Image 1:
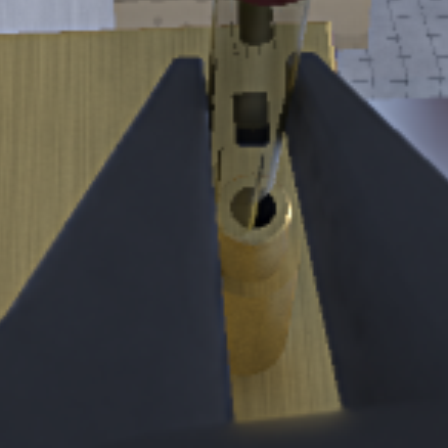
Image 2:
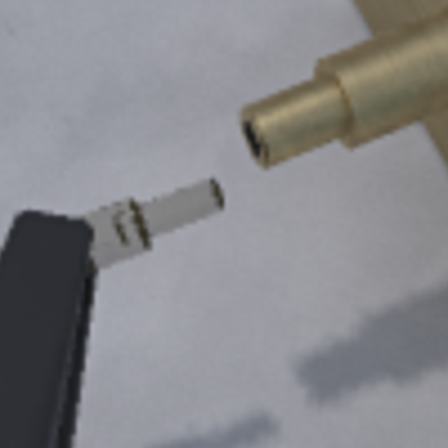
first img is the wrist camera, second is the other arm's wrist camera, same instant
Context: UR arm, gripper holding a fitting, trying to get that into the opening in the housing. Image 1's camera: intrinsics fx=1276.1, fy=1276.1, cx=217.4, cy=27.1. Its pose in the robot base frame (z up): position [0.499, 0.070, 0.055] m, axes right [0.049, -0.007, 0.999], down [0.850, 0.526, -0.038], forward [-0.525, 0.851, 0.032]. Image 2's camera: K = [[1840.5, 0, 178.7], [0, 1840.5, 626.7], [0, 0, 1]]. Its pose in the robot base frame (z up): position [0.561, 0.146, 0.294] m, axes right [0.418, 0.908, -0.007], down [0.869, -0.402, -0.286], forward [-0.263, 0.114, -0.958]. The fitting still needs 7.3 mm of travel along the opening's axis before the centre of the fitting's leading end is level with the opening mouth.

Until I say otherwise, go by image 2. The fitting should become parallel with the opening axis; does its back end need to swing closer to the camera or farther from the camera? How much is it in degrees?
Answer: 2° farther
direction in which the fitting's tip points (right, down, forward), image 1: [-0.04, 0.53, 0.84]
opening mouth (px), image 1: (253, 207)
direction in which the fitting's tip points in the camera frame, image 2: [0.91, -0.38, 0.14]
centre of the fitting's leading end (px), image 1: (233, 218)
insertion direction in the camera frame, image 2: [0.91, -0.40, 0.11]
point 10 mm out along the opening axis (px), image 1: (255, 172)
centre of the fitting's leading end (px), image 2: (218, 193)
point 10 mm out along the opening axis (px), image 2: (188, 165)
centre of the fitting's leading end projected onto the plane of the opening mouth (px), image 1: (232, 242)
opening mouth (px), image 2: (252, 139)
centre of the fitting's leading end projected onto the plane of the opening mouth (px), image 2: (264, 174)
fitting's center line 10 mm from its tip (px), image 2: (153, 218)
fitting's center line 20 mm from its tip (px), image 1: (243, 137)
